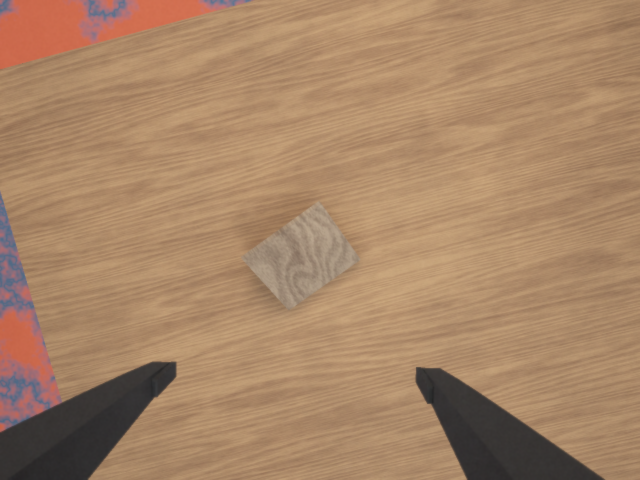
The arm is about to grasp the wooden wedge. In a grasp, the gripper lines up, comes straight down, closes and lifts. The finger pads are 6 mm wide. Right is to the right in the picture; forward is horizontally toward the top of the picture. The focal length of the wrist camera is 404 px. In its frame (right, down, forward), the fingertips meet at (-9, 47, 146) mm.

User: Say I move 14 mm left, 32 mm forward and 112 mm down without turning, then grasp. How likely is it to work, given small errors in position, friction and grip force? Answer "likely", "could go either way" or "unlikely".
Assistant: could go either way

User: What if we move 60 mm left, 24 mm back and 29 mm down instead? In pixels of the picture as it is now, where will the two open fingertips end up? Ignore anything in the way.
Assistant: (66, 395) and (262, 400)
